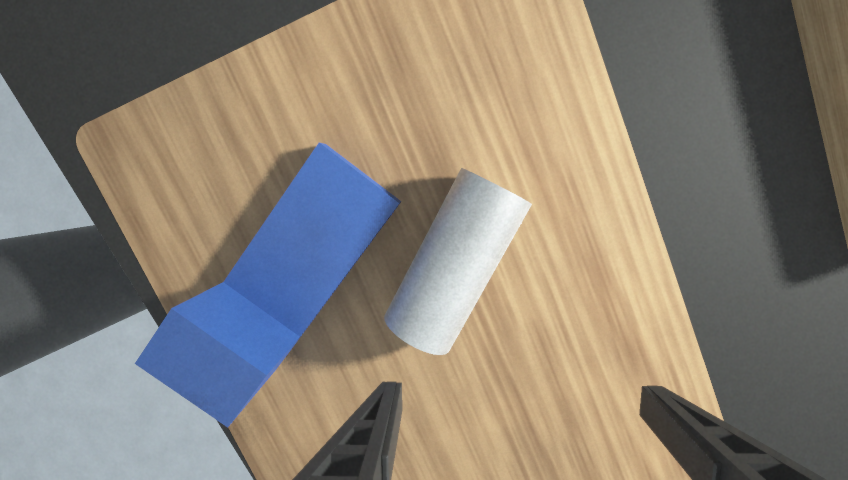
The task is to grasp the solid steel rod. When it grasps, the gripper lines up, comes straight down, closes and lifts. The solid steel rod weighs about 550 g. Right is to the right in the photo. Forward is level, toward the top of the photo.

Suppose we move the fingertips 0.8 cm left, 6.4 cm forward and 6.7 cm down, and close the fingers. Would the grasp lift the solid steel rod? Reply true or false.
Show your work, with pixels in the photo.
Open fingertips: [398, 177] and [558, 176]
Their height above the table: 1.6 cm
Way in: clear.
The fingers overlap it by 1.8 cm from their tips.
They meet a corner or a slope.
That's too steep for friction to hold.
Answer: false

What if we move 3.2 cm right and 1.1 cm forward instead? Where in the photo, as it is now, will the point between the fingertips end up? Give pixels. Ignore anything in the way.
[631, 367]

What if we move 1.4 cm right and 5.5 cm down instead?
[526, 327]

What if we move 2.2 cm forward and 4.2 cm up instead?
[568, 413]
